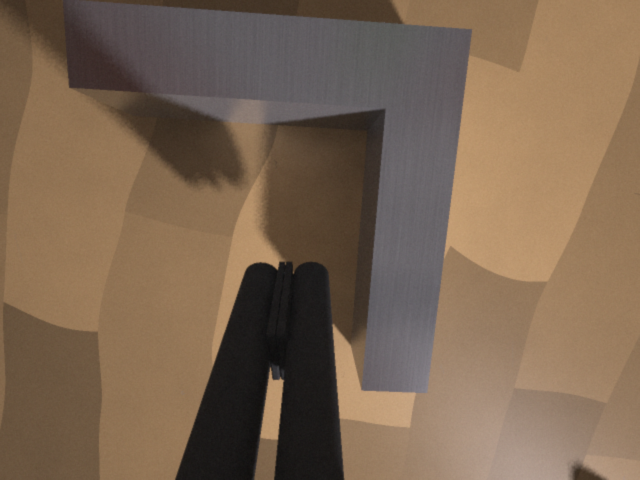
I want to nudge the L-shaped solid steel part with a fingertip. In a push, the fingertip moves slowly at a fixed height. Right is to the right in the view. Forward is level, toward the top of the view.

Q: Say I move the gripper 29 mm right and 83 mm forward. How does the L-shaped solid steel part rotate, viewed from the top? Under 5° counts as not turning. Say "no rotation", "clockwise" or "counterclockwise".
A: no rotation

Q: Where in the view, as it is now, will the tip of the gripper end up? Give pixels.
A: (373, 27)
